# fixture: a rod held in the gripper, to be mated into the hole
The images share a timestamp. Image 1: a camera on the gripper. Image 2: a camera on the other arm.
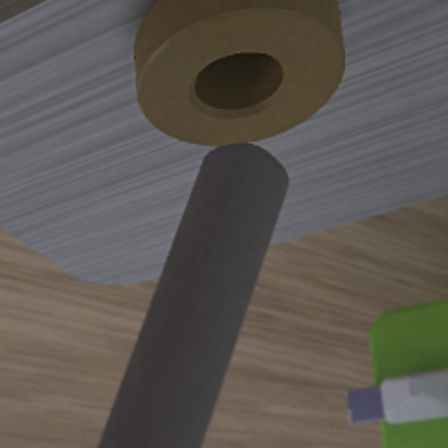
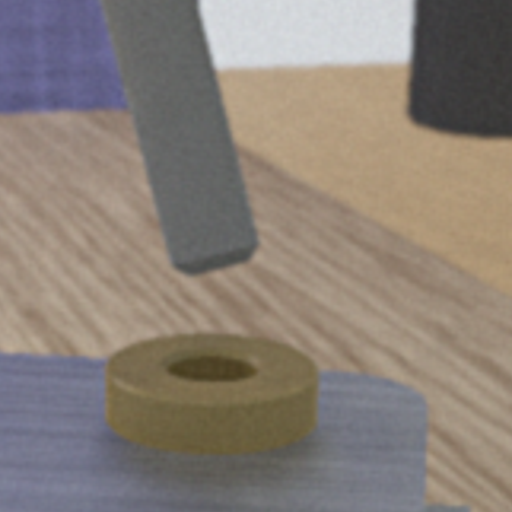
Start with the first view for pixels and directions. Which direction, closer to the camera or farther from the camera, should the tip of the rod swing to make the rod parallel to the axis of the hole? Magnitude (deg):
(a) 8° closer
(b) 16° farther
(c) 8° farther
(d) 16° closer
a
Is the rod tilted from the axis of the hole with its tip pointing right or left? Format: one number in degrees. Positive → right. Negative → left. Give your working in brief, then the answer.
Tip at (248, 163)
30 mm back along its center line: (172, 382)
If it were straight, that would be at (270, 401)
The difference has a component of 94.7 px left
At about 9.04 px/mm, that's 94.7 / 9.04 = 10.5 mm
Its tail end leans asin(10.5 / 30) = 20° that way, so its tip points right
Answer: 20
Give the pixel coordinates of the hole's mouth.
(239, 87)
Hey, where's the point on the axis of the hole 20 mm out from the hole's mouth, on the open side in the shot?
(252, 232)
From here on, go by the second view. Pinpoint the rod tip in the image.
(219, 269)
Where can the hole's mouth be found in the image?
(212, 364)
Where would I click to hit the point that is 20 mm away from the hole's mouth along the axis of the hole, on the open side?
(213, 197)
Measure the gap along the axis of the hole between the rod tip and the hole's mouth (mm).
11.4 mm
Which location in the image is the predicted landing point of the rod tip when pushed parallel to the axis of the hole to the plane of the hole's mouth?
(218, 363)
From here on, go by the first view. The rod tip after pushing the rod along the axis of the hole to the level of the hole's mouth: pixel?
(241, 82)
